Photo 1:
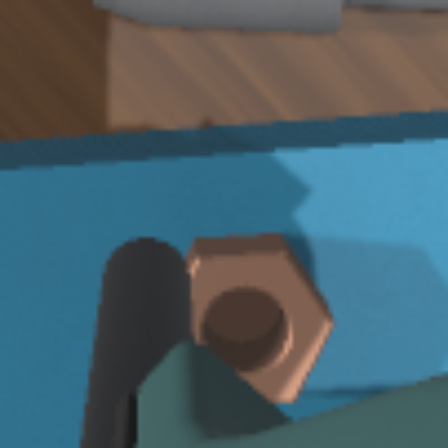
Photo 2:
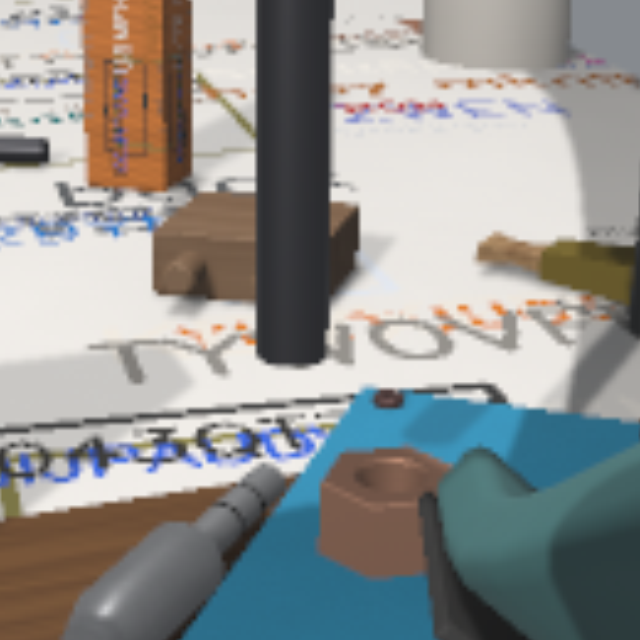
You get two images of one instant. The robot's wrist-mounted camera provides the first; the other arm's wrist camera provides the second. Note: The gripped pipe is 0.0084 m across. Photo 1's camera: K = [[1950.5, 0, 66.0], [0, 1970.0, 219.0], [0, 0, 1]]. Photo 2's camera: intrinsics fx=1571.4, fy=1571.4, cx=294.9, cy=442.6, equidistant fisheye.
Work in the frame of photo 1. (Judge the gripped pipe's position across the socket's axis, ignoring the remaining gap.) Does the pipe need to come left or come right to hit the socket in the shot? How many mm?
Right, 10 mm

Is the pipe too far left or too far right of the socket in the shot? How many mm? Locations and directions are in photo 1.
Left, 10 mm

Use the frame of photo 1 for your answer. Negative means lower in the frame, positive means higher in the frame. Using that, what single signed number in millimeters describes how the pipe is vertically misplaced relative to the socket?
+9 mm
